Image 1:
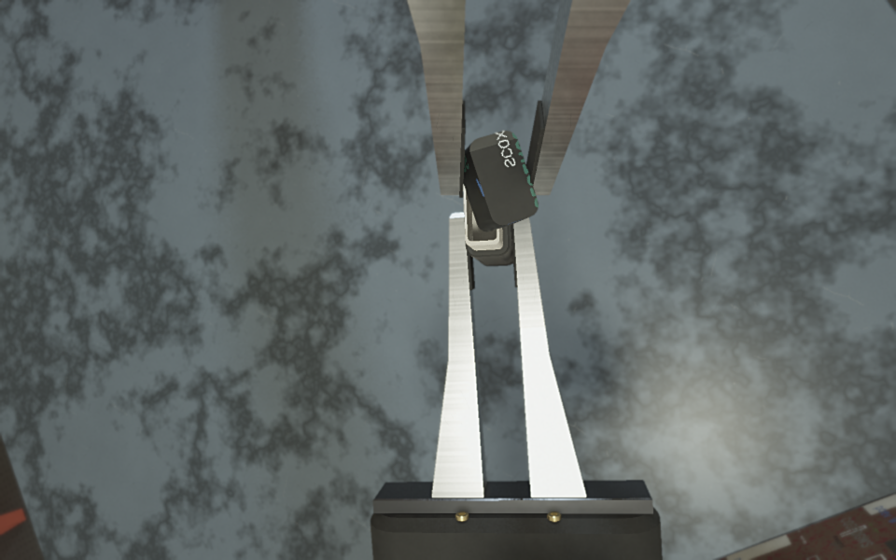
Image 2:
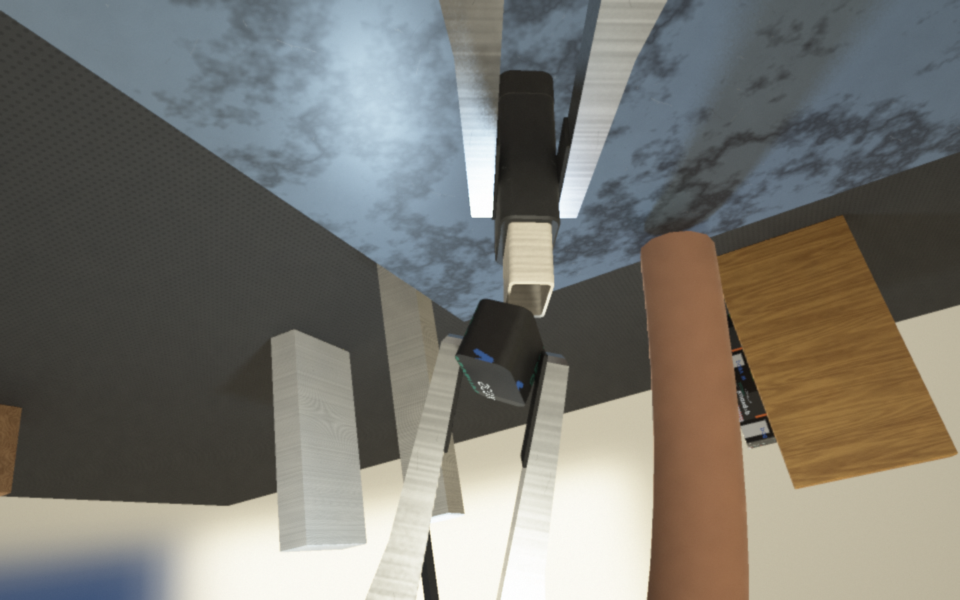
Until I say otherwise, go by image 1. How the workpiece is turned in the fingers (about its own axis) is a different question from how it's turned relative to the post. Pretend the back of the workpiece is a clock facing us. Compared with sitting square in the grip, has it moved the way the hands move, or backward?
It has moved backward, 19°.

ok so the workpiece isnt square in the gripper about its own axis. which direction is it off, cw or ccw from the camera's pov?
ccw

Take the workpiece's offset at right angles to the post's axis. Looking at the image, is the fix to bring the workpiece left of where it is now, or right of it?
The fix is to bring it left.

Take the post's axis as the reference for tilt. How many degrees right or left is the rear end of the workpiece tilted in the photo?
21° right.

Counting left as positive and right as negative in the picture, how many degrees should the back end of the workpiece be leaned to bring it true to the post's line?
21°

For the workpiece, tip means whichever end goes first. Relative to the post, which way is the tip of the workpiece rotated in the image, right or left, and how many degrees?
Left, 21 degrees

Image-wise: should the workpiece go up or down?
Down

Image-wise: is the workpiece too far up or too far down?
Too far up

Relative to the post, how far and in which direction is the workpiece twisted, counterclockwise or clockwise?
It's twisted 17° counterclockwise.
